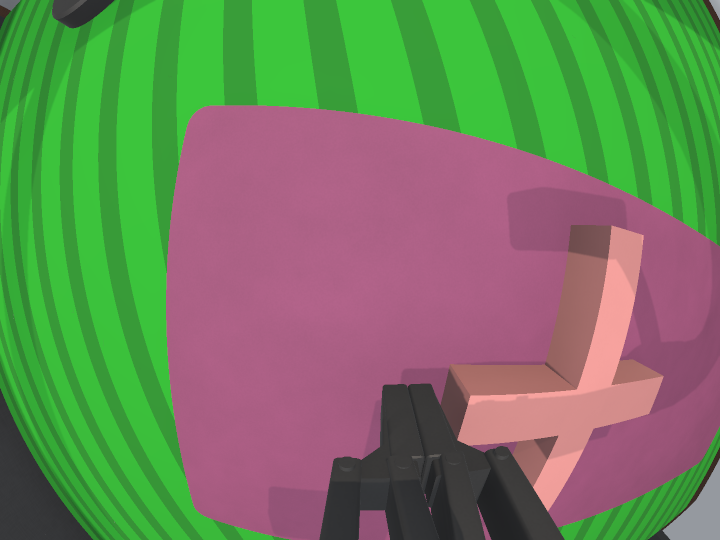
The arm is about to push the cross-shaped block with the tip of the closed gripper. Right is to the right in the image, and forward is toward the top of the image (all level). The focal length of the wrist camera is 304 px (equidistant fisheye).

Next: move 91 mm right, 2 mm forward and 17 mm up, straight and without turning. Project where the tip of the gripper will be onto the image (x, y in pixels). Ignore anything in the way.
(604, 391)

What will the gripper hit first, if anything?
The cross-shaped block
